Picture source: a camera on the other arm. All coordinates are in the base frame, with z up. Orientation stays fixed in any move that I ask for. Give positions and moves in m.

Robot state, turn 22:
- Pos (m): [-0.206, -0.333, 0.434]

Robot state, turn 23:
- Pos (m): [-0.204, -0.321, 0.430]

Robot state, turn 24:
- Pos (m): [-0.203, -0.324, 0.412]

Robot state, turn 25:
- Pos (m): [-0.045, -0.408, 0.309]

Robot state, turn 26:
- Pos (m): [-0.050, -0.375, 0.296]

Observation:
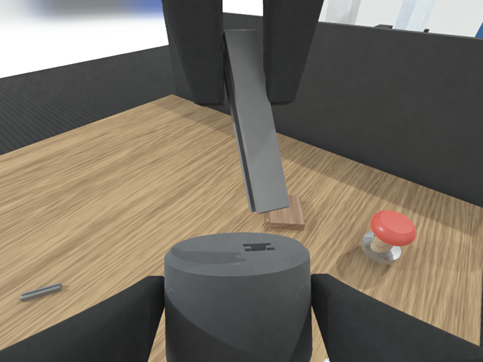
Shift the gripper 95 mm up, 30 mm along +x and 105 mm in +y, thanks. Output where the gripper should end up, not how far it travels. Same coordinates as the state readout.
[-0.020, -0.270, 0.391]
